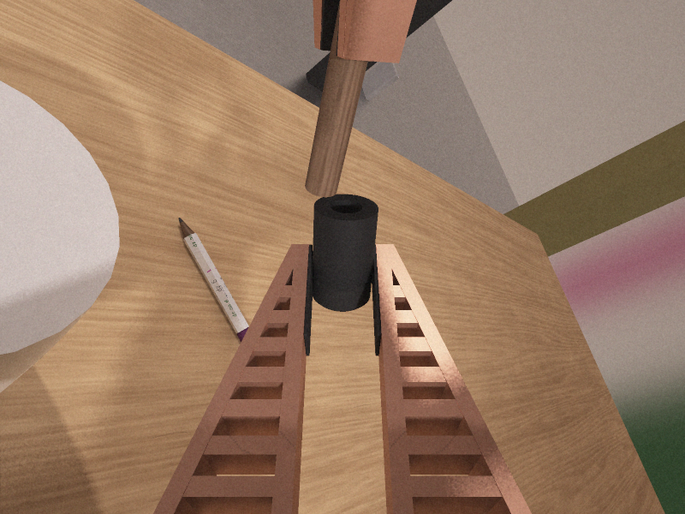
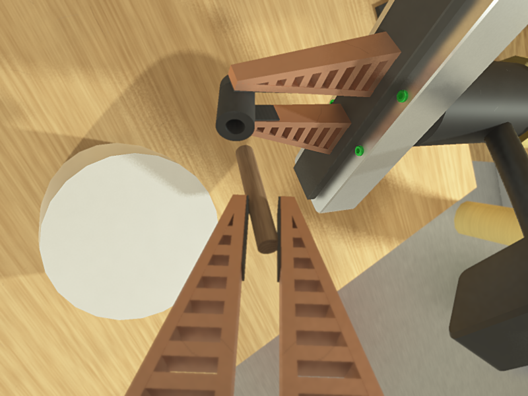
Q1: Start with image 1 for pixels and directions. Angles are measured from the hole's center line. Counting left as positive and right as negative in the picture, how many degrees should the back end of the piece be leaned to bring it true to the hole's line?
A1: 9.2°
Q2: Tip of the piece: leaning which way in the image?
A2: Left
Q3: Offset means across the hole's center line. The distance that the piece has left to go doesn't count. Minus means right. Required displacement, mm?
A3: -5 mm
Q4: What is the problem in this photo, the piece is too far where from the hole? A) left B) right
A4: A
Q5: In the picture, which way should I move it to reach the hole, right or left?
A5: right
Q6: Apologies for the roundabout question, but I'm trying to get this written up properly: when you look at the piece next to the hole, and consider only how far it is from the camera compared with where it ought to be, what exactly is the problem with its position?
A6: It's too close to the camera
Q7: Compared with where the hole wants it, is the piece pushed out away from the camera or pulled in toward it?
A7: Pulled in
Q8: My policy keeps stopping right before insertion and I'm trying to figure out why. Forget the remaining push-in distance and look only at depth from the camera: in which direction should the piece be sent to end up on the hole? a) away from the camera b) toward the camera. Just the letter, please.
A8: a
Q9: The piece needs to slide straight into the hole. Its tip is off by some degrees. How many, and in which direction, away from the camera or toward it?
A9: 8.4 degrees, away from the camera.
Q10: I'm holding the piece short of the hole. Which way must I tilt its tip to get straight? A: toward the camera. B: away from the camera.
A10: A
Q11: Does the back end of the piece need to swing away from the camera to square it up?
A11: Yes
